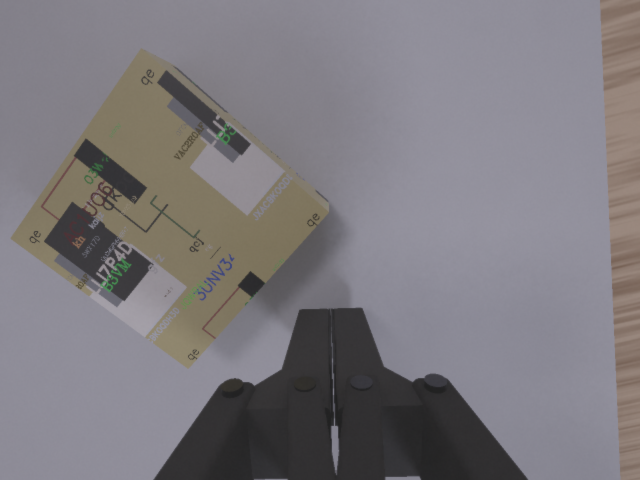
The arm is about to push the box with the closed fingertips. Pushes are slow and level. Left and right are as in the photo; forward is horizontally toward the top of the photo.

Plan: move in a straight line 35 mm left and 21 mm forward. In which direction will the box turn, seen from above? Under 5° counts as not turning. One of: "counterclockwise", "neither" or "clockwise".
clockwise

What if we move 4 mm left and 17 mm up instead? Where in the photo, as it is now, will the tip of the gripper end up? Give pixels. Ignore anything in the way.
(318, 362)

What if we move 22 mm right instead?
(399, 333)

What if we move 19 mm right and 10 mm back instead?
(389, 360)

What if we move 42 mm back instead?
(330, 442)
